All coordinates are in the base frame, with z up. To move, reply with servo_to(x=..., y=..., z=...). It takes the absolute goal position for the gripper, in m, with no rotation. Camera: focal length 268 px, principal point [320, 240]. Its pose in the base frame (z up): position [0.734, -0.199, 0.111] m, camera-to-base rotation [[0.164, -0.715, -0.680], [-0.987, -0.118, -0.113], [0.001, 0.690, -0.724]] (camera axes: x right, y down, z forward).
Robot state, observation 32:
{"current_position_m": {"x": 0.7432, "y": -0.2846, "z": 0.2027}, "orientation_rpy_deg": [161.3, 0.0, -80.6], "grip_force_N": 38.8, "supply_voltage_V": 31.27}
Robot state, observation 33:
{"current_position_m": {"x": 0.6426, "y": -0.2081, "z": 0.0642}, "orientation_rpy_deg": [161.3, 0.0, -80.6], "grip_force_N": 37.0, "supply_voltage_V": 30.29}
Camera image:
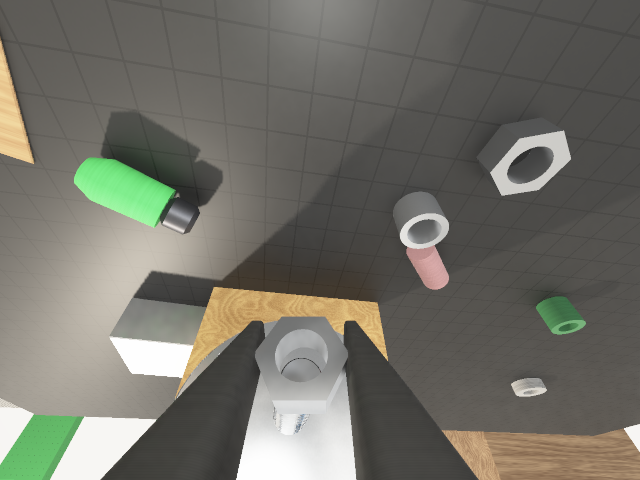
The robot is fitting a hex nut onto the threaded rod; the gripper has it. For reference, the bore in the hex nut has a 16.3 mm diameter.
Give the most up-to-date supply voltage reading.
30.29 V
